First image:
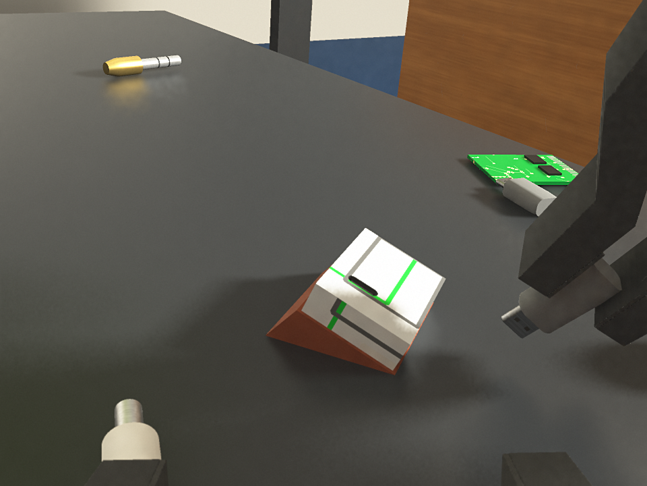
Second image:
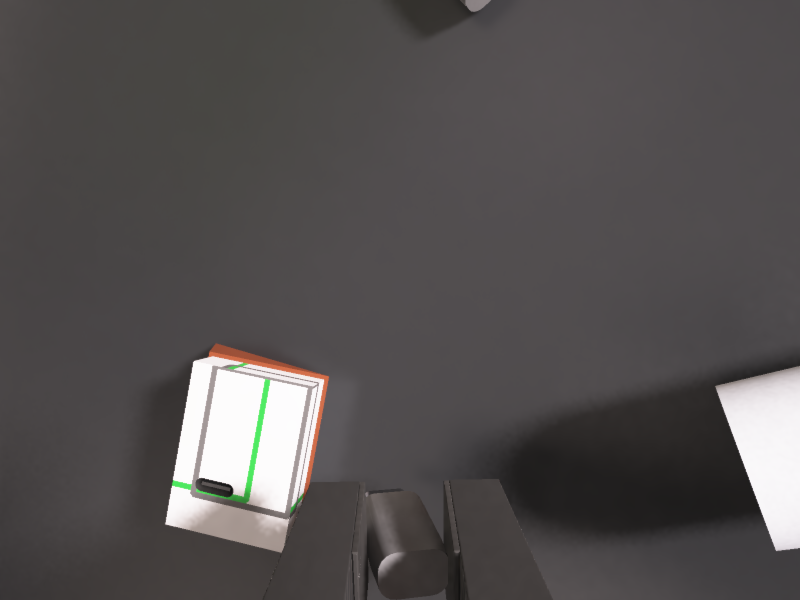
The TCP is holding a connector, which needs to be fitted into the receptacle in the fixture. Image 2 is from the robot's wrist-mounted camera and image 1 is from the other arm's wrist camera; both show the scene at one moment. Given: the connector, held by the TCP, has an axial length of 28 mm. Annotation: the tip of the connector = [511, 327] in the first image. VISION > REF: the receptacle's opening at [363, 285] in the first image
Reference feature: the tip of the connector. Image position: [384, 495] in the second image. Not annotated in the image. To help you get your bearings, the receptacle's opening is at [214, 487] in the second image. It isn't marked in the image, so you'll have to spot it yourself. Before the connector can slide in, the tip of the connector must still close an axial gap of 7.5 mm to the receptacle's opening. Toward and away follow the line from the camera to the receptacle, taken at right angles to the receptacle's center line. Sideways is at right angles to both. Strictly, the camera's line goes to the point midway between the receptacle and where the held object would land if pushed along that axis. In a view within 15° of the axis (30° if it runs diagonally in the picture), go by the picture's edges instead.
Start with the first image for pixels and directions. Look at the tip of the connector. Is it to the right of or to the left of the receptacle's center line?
Right
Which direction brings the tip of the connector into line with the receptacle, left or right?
Left
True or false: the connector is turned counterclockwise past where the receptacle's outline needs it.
True
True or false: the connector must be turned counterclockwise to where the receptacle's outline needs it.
False
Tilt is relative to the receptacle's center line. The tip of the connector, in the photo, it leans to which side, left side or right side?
left
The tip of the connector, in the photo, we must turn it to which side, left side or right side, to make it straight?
right
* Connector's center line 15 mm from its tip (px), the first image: [560, 298]
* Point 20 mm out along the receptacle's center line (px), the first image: [398, 225]
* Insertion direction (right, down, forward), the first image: [-0.40, 0.75, 0.53]
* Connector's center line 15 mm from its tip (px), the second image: [398, 532]
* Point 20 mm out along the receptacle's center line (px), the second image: [167, 523]
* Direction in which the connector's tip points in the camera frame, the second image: [-0.19, -0.10, 0.98]
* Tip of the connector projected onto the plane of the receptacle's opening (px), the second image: [389, 482]
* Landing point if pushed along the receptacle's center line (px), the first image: [496, 347]
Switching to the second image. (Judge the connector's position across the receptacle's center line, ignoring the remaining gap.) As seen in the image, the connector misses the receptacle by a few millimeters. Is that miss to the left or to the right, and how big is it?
To the right, 38.5 mm
